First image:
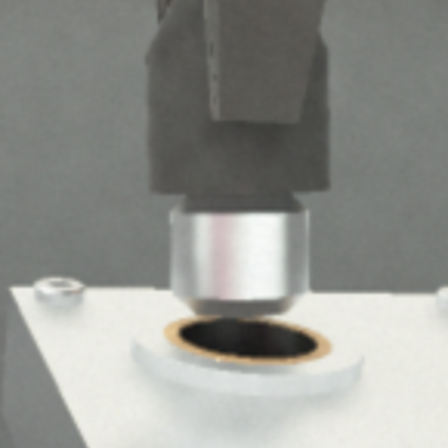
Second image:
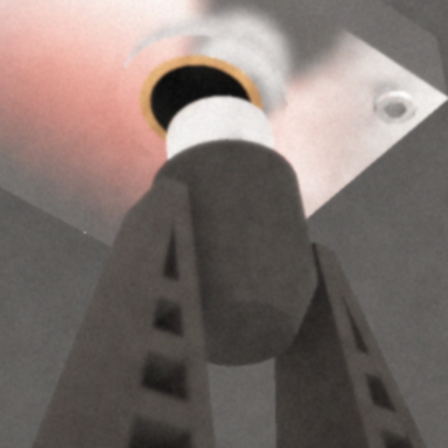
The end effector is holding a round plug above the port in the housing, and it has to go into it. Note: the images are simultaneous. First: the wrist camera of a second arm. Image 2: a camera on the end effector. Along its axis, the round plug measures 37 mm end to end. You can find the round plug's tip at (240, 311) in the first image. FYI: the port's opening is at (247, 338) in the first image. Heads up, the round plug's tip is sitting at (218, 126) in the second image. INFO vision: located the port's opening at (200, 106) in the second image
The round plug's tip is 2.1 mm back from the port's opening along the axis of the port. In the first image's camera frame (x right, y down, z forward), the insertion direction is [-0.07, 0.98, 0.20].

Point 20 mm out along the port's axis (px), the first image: (263, 165)
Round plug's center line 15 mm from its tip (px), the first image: (238, 181)
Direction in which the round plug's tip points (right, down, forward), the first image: [0.02, 1.00, 0.05]
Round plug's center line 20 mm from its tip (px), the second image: (227, 225)
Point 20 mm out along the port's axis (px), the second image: (181, 196)
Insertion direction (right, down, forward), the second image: [0.15, -0.60, 0.78]
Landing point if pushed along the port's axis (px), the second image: (219, 117)
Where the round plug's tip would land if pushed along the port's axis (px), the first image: (239, 329)
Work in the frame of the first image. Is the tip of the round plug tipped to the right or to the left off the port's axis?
Right
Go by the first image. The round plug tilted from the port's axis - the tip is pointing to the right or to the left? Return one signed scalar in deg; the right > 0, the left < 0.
+5.9
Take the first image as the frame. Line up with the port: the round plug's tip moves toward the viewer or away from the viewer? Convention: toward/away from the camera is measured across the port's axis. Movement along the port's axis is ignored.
Toward
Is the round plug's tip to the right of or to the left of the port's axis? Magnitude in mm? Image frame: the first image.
1.1 mm left
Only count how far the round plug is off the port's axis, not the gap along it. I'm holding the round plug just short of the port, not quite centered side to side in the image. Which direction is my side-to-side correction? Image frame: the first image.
Rightward.
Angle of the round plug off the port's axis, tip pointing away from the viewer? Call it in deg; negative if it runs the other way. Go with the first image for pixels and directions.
-8.5
